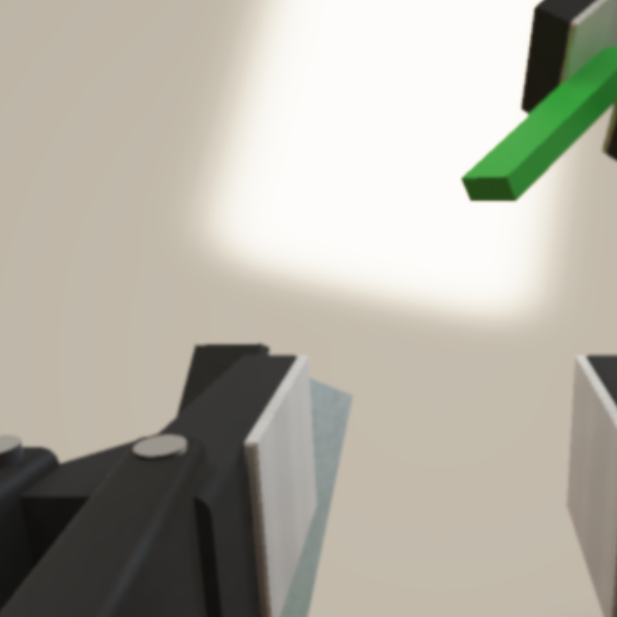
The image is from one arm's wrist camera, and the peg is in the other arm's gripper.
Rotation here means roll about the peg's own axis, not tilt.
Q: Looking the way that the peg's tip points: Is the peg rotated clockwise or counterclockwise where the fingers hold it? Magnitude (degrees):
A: 32 degrees clockwise
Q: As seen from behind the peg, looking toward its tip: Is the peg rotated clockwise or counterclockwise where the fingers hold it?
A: clockwise
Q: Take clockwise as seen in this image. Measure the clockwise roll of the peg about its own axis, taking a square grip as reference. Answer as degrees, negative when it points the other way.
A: -32
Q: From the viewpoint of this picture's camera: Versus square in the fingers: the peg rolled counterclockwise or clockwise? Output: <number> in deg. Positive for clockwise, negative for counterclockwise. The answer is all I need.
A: -32
